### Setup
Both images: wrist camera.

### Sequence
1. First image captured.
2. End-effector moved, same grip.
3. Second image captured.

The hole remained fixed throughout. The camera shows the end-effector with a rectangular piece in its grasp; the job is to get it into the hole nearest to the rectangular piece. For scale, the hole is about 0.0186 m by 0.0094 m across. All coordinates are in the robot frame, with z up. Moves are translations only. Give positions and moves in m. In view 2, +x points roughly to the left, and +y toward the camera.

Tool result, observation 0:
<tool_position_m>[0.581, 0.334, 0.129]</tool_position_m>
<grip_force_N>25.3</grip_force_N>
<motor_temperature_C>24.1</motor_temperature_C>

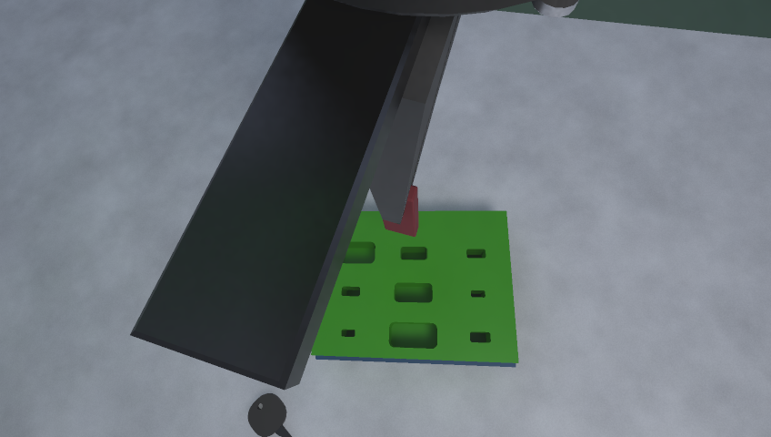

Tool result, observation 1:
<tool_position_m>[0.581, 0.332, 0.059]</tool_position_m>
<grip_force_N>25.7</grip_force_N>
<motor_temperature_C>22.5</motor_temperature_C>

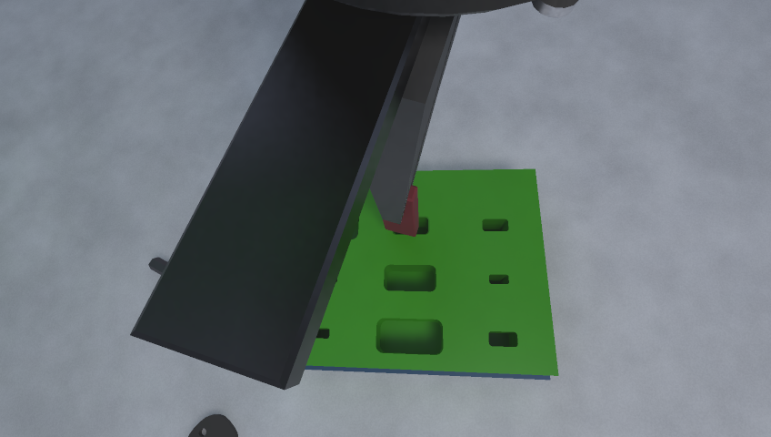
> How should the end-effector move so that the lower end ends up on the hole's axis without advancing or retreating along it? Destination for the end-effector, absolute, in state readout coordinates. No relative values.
[0.577, 0.329, 0.059]

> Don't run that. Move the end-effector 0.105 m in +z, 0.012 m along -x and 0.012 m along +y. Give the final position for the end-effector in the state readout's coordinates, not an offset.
[0.569, 0.344, 0.164]

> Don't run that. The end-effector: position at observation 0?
[0.581, 0.334, 0.129]
